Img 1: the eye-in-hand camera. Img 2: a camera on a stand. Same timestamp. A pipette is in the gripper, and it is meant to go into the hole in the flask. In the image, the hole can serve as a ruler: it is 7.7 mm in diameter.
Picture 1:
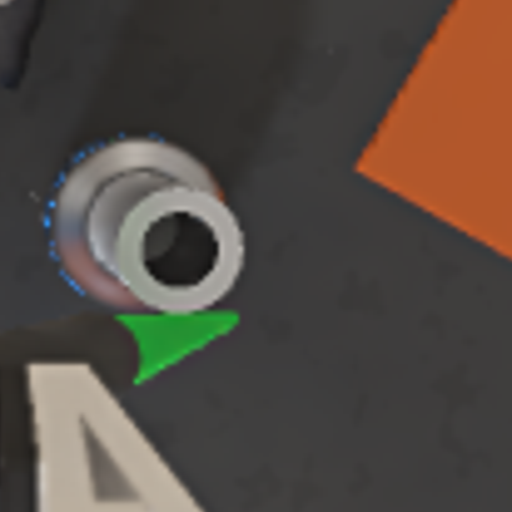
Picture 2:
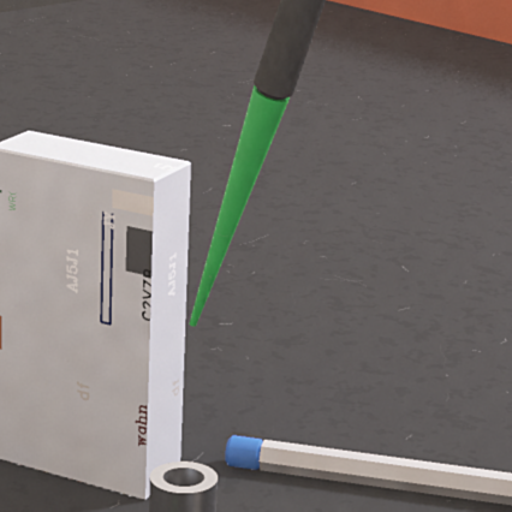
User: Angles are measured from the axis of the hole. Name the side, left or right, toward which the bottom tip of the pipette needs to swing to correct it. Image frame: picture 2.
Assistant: right
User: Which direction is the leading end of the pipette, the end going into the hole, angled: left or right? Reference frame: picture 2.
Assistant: left
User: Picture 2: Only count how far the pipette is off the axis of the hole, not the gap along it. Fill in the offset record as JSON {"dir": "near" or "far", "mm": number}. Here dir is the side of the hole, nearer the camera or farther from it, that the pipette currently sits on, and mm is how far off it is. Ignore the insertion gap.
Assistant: {"dir": "far", "mm": 5}
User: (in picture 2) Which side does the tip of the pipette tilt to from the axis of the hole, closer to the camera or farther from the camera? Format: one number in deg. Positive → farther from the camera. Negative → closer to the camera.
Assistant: 11
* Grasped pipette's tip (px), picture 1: (231, 319)
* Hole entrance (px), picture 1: (179, 250)
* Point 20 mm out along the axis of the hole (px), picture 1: (197, 262)
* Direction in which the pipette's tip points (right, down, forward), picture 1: [0.30, -0.09, 0.95]
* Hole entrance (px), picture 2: (183, 477)
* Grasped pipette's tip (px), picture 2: (192, 324)
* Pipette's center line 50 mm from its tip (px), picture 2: (273, 86)
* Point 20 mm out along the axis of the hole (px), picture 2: (187, 377)
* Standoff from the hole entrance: 28 mm
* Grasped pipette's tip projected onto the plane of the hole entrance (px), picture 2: (187, 464)
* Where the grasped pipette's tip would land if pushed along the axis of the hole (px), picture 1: (202, 297)
